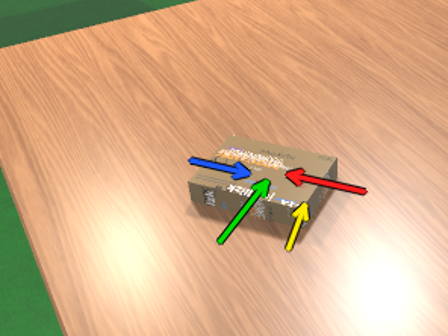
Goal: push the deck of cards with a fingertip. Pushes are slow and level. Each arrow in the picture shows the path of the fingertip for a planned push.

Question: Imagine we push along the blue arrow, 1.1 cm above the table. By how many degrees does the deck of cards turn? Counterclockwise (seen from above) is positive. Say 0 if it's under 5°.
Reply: 0
